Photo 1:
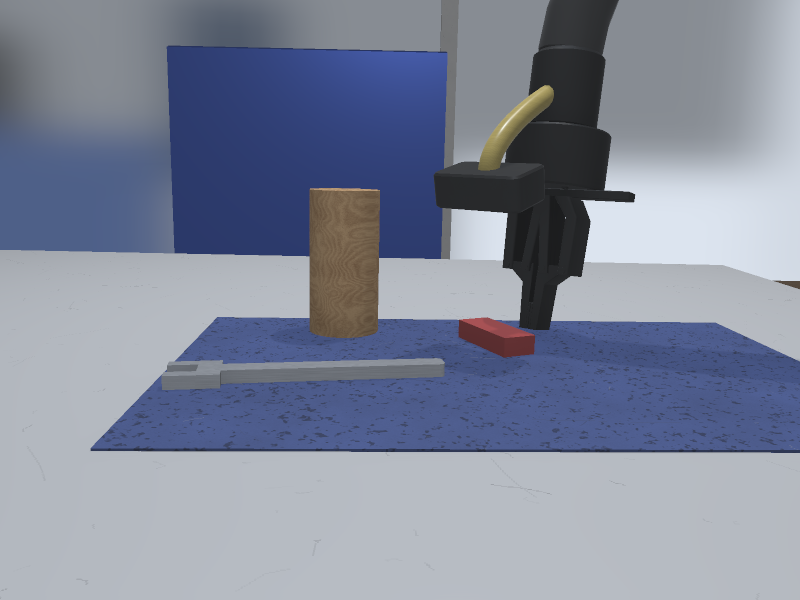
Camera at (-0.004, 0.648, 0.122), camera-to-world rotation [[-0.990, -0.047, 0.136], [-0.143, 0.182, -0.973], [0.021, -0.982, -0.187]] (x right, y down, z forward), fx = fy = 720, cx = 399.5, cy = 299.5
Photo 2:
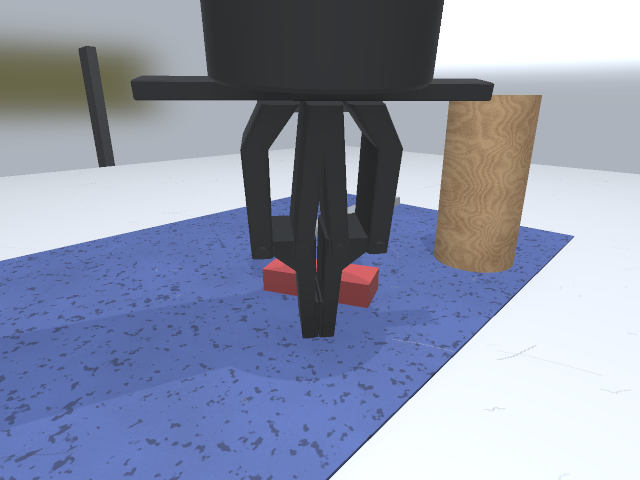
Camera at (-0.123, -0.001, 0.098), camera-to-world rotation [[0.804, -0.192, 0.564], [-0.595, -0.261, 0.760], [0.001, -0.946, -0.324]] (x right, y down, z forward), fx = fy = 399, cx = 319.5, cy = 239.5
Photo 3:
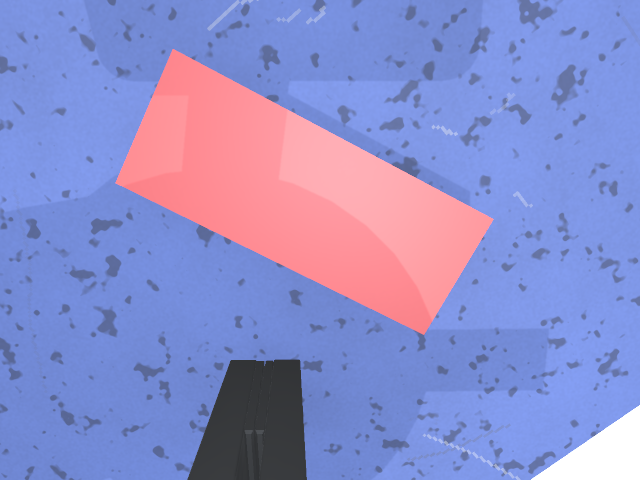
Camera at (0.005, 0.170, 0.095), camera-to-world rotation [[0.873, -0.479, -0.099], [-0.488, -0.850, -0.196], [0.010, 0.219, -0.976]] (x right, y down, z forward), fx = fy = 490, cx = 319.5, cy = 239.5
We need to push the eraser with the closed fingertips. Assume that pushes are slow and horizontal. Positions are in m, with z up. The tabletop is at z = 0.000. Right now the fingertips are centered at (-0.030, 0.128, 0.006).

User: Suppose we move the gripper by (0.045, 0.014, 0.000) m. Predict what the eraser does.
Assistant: It slides, and turns counterclockwise by about 40° (seen from above).
